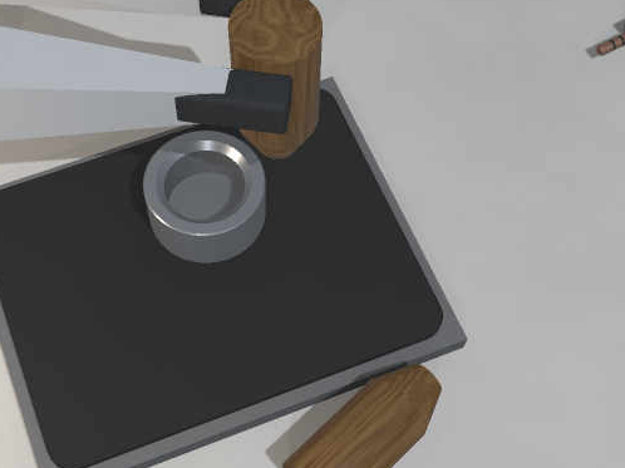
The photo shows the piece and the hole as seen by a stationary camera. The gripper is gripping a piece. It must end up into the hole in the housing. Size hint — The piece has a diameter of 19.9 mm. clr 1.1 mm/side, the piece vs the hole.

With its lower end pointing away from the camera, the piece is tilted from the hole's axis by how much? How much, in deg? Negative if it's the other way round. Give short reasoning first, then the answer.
Lower end at [277, 141]
30 mm back along its center line: [276, 67]
If it were straight, that would be at [278, 67]
The difference has a component of 0.0 px towards the camera
At about 3.67 px/mm, that's 0.0 / 3.67 = 0.0 mm
Its tail end leans asin(0.0 / 30) = 0° that way
So: 0
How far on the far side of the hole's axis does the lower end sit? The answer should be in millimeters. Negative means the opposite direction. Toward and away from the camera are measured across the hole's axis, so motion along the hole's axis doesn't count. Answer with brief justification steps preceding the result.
Lower end at [277, 141], hole at [204, 181]
Gap along the axis ≈ 23.7 mm
Pushed straight in, it lands at [277, 189]
Its miss has a component of 12.6 px towards the camera
Scale that way ≈ 3.2 px/mm
Offset = 12.6 / 3.2 = 3.9 mm
So: -3.9
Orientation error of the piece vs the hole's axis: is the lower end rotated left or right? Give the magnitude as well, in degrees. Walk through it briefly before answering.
Lower end at [277, 141]
30 mm back along its center line: [276, 67]
If it were straight, that would be at [278, 67]
The difference has a component of 2.1 px left
At about 4.5 px/mm, that's 2.1 / 4.5 = 0.5 mm
Its tail end leans asin(0.5 / 30) = 1° that way, so its lower end points right
So: right, 1°
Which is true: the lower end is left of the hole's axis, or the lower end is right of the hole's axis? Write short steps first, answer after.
Lower end at [277, 141], hole at [204, 181]
Gap along the axis ≈ 23.7 mm
Pushed straight in, it lands at [277, 189]
Its miss has a component of 72.5 px right
Scale that way ≈ 3.7 px/mm
Offset = 72.5 / 3.7 = 19.6 mm
So: right
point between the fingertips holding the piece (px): [298, 50]
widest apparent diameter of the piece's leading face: 40 px
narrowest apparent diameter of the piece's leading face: 34 px
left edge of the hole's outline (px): [163, 183]
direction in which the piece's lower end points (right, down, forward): [0.01, 0.42, 0.91]
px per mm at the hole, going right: 3.7
